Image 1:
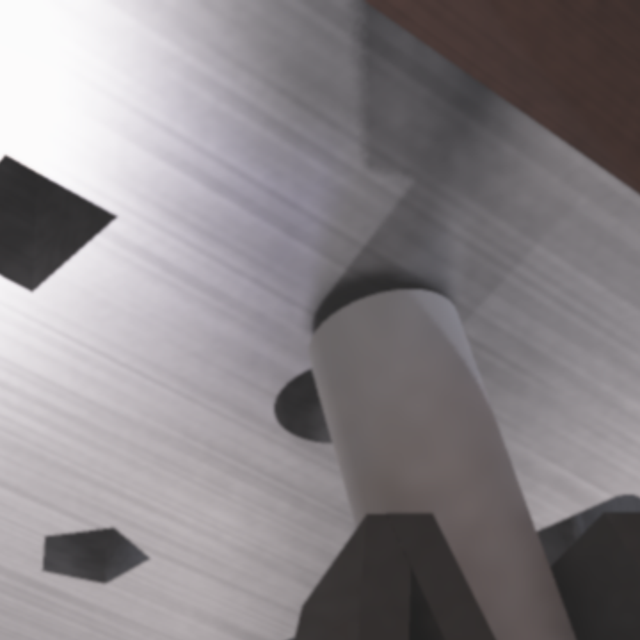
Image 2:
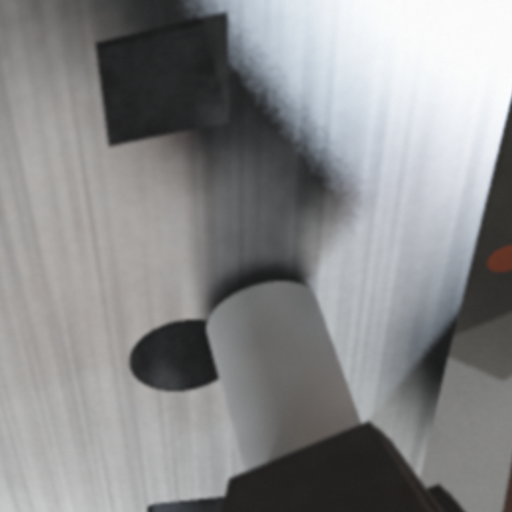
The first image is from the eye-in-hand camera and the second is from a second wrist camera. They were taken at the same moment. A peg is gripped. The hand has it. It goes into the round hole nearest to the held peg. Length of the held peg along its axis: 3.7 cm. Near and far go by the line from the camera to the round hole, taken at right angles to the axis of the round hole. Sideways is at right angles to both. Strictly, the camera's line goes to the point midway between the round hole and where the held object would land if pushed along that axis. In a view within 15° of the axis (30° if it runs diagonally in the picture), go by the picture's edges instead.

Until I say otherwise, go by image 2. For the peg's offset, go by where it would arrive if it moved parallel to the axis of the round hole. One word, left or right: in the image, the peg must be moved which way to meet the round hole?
left
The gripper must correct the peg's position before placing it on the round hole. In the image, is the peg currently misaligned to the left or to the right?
To the right
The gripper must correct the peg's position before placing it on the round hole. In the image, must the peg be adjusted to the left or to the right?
To the left
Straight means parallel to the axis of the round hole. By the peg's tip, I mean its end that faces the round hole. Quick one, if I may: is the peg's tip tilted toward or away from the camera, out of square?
Toward
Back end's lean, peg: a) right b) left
a
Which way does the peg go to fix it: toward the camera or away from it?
Away from the camera, 4 mm.
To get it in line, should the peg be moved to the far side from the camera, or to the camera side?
To the far side from the camera, 4 mm.
